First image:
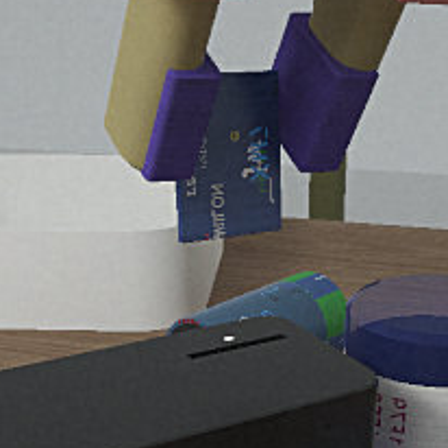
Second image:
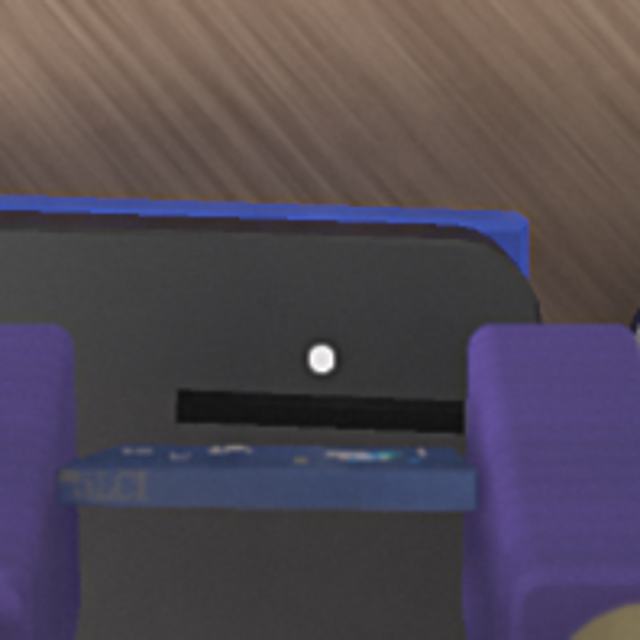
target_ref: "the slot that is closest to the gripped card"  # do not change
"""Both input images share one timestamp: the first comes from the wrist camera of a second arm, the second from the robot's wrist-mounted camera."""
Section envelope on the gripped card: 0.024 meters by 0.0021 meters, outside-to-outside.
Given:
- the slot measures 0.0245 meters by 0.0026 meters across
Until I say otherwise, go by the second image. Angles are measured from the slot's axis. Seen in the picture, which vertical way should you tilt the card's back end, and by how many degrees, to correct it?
Down, 6°

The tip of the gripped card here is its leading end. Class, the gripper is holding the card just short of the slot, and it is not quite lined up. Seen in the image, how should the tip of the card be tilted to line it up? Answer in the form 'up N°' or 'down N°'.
up 6°

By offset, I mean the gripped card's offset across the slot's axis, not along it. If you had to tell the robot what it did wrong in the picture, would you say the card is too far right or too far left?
I'd say it's too far left.

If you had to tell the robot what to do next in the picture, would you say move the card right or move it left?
I'd say move it right.

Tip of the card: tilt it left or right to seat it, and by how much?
Right by 2°

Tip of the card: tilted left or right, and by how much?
Left by 2°

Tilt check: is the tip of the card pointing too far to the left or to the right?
left
